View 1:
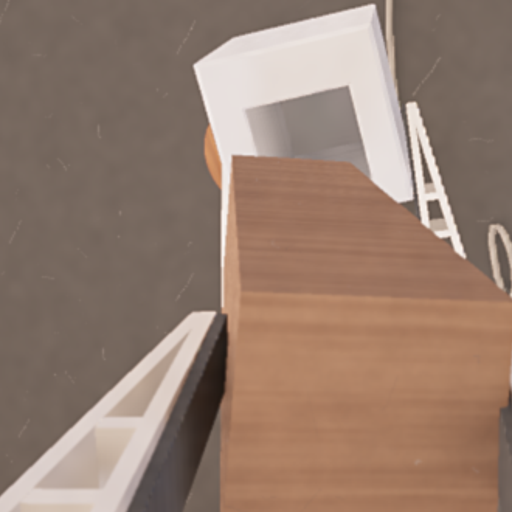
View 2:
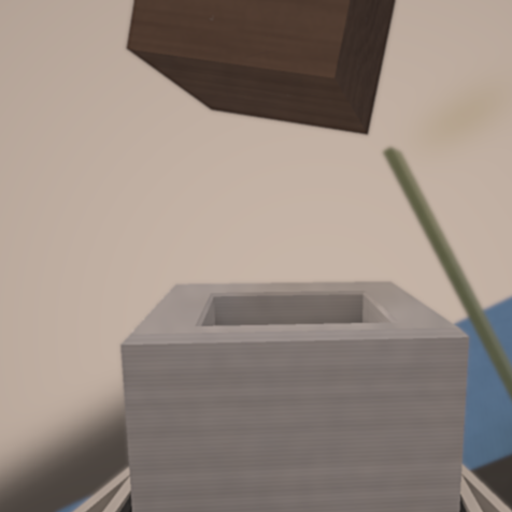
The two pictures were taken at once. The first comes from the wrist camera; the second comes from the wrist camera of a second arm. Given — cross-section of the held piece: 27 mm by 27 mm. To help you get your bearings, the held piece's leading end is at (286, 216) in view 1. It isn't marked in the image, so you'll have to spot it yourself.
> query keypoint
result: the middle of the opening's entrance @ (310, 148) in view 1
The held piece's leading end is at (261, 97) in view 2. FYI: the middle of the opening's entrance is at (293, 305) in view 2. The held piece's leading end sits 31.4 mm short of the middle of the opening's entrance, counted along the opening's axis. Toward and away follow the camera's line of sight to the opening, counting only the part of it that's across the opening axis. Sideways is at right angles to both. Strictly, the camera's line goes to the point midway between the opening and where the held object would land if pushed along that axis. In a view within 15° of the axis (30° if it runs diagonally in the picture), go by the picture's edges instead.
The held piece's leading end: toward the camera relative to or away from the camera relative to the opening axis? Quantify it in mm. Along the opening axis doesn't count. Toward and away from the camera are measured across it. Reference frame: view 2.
toward, 8 mm

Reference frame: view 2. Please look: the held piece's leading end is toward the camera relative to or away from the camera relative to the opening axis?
toward

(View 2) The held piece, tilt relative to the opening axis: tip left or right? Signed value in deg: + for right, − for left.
-12

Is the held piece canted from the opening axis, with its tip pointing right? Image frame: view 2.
no

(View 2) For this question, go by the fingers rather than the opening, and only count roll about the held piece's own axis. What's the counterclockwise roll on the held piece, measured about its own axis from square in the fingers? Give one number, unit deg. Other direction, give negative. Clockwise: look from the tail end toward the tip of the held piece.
-5

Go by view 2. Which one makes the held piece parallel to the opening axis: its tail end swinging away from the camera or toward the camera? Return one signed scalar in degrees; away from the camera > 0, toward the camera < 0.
-6

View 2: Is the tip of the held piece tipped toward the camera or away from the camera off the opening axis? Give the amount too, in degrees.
toward, 6°

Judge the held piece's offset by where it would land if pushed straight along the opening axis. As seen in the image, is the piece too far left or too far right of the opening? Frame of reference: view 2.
Too far left

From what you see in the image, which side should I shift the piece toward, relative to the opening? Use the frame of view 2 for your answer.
The right

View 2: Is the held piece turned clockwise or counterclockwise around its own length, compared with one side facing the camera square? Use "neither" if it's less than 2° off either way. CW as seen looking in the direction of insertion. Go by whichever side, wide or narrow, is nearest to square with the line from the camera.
clockwise

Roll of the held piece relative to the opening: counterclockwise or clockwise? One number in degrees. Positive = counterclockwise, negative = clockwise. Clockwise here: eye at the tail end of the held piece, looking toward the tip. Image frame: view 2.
-19

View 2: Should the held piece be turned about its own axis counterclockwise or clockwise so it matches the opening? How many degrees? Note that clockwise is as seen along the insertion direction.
counterclockwise, 19°

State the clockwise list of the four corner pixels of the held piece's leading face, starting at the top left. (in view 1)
(231, 153), (350, 161), (340, 277), (222, 271)

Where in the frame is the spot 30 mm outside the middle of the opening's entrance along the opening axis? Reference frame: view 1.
(298, 179)

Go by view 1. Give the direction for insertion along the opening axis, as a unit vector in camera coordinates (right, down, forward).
[0.00, -0.22, 0.97]

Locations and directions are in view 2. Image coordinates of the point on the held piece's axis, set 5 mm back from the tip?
(268, 61)

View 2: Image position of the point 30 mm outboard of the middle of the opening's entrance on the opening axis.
(291, 114)

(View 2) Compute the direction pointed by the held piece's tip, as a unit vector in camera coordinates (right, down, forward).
[-0.20, 0.97, 0.11]

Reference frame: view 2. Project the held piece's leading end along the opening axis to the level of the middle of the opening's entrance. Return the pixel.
(265, 315)

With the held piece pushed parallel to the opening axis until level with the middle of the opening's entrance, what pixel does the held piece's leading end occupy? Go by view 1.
(300, 179)
